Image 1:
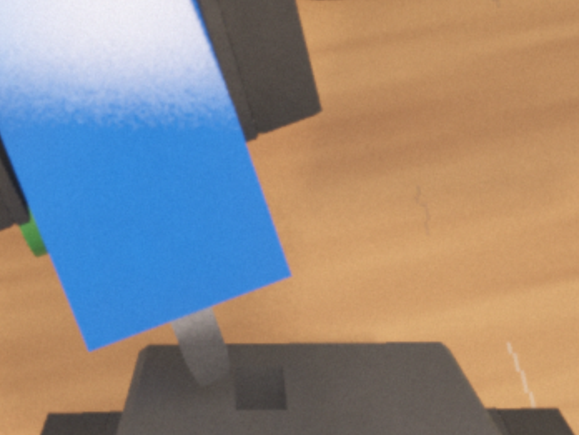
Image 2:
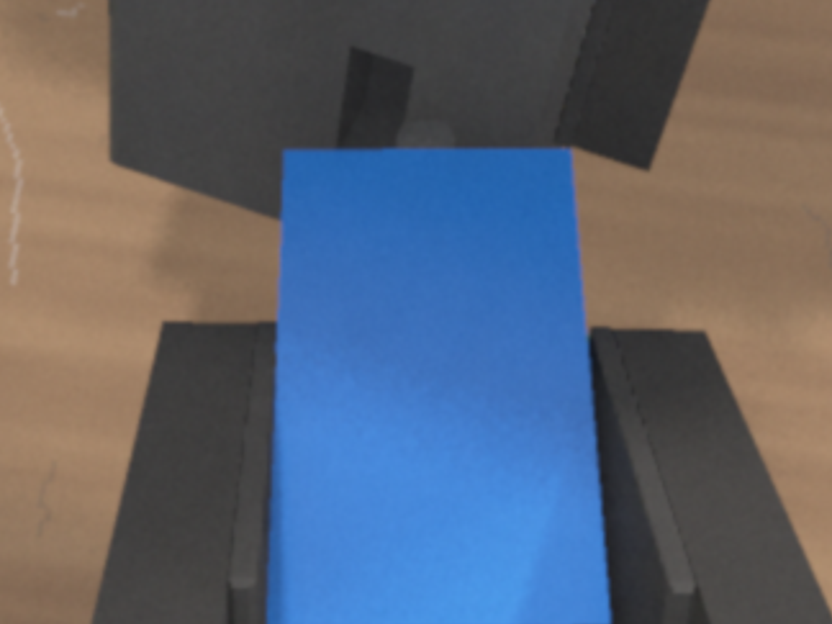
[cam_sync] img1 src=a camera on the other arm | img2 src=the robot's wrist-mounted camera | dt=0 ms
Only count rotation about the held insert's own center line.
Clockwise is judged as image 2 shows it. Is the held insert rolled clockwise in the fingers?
No

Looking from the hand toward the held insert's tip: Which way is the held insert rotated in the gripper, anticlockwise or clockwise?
Anticlockwise
